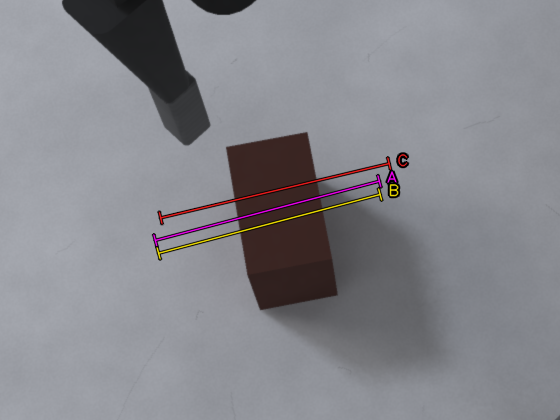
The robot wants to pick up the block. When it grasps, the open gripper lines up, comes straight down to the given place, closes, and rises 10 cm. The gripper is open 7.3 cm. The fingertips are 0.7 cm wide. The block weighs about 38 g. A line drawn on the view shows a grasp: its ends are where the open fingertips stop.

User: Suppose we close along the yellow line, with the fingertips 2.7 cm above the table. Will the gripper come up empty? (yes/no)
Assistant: no
